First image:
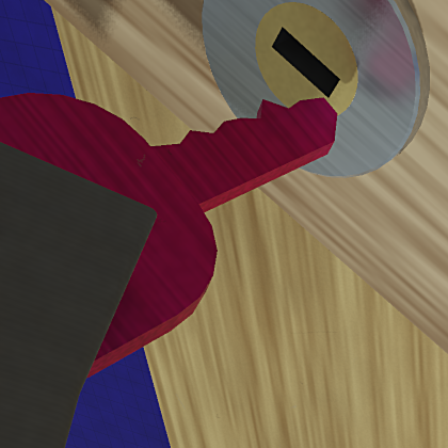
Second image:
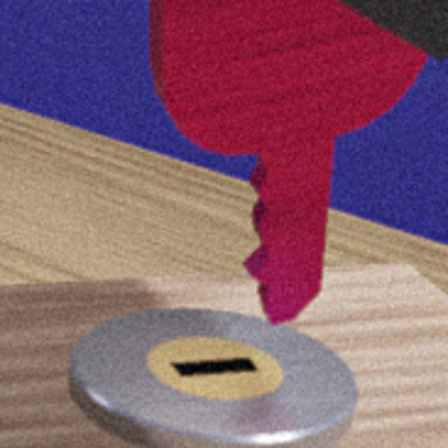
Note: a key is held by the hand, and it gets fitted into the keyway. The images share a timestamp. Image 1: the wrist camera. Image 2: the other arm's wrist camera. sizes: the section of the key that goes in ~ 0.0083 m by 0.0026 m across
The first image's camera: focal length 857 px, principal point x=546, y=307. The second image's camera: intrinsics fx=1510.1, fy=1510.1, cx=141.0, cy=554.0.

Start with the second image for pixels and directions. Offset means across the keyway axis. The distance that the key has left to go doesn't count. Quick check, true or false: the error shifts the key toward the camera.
False
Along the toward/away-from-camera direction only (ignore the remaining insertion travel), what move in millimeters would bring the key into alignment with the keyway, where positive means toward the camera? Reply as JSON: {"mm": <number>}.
{"mm": 3.6}
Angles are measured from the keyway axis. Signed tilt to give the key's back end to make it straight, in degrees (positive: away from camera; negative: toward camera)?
+15°
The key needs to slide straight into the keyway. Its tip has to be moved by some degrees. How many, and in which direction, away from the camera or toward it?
15 degrees, toward the camera.
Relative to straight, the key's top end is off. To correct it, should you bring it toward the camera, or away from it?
away
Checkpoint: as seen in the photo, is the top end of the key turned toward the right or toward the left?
left
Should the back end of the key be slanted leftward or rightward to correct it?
It should be slanted rightward.
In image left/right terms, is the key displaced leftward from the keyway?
No
